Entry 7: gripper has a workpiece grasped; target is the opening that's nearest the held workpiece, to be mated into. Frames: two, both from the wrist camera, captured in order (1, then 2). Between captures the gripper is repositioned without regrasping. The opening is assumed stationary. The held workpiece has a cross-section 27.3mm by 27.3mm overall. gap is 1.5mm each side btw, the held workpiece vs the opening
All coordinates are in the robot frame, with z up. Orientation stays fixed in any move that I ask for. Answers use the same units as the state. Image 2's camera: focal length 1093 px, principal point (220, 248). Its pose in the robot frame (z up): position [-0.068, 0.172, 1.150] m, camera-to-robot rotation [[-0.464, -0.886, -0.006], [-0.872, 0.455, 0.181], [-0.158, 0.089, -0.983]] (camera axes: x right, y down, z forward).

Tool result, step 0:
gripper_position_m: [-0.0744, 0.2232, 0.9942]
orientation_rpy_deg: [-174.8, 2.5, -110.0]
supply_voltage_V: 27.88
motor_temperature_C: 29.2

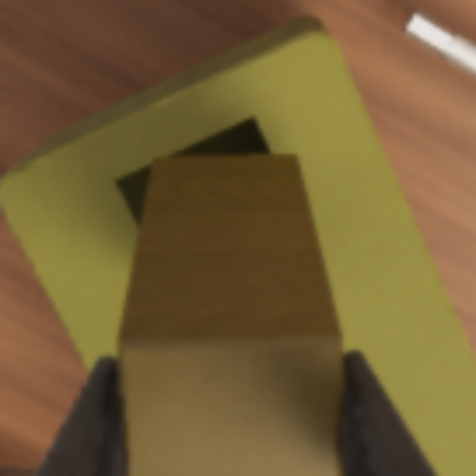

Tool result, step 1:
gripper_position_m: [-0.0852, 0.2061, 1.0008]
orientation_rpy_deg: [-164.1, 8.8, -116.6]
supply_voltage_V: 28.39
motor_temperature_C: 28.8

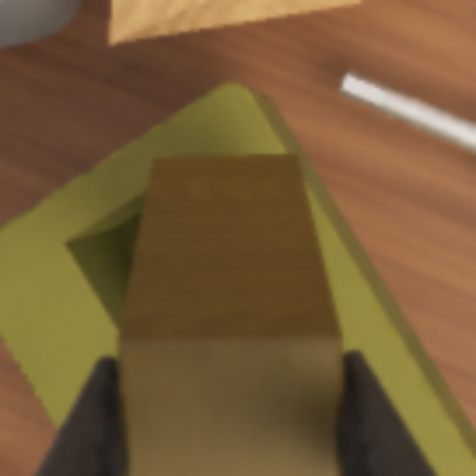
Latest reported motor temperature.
28.8 C
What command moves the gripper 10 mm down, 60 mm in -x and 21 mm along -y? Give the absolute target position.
[-0.1452, 0.1851, 0.9908]
